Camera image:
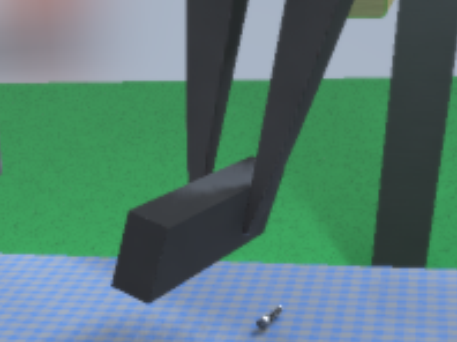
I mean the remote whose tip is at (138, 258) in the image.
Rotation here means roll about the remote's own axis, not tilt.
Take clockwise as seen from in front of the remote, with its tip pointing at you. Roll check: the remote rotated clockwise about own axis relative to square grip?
yes
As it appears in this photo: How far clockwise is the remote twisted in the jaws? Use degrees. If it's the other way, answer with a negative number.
16
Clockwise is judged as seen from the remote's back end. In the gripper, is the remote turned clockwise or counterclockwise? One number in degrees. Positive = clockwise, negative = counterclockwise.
-16
